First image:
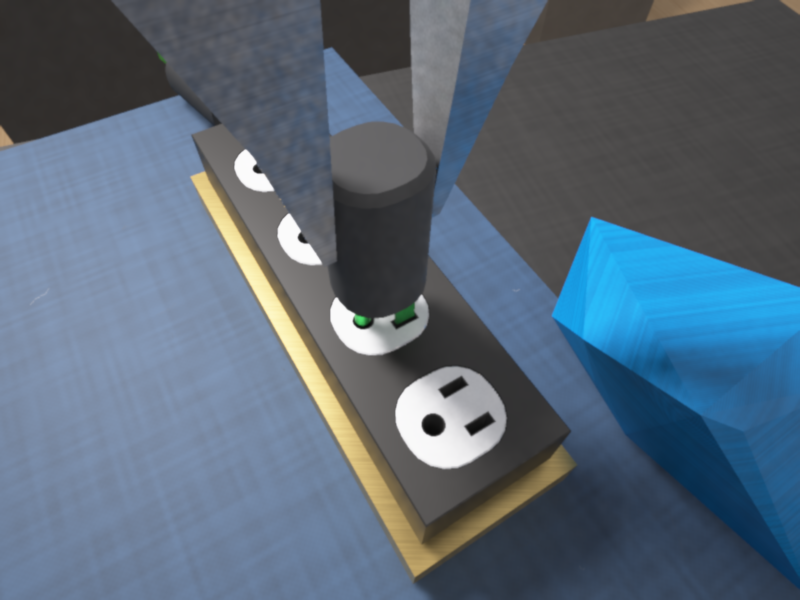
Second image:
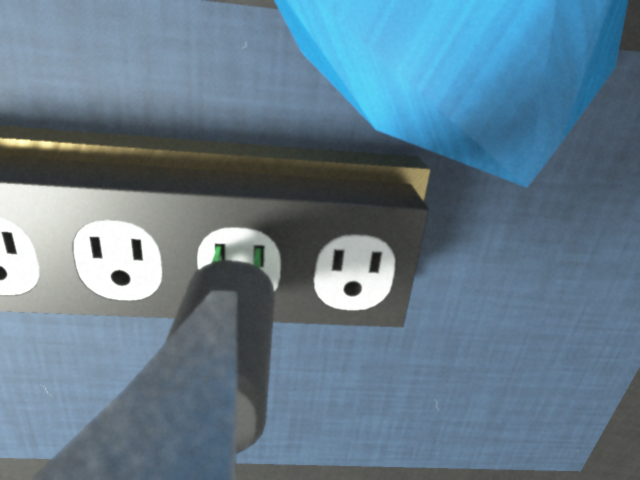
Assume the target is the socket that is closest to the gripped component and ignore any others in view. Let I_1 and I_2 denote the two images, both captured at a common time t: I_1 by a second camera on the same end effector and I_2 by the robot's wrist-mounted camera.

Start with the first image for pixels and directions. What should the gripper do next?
It's lined up and straight, so guide it straight in.
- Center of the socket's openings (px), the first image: (379, 311)
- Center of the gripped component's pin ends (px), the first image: (379, 311)
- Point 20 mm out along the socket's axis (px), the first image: (378, 273)
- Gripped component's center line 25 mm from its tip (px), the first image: (377, 261)
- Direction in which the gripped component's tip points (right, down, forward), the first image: [-0.01, 0.55, 0.83]
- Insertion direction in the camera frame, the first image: [-0.01, 0.55, 0.83]
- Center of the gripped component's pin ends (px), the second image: (238, 268)
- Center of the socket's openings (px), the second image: (239, 268)
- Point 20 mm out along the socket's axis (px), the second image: (231, 303)
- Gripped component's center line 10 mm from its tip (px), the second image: (234, 285)
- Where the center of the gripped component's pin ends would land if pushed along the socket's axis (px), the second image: (238, 268)
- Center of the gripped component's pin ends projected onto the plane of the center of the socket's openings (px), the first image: (379, 311)
